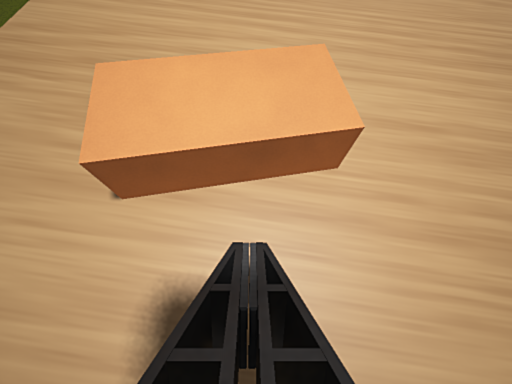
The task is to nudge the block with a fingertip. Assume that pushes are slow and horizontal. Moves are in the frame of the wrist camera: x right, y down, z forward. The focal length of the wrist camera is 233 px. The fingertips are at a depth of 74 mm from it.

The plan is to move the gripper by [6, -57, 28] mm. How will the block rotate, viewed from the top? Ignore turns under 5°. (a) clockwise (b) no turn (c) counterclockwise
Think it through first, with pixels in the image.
The push goes from [249, 266] to [265, 115].
In the image, it goes mostly up.
The center of mass is at [225, 119]. Projected to the push's height, it's at [223, 101].
The push's line passes right of the center of mass.
Pushing up, right of the center of mass, turns it counterclockwise.
Answer: c
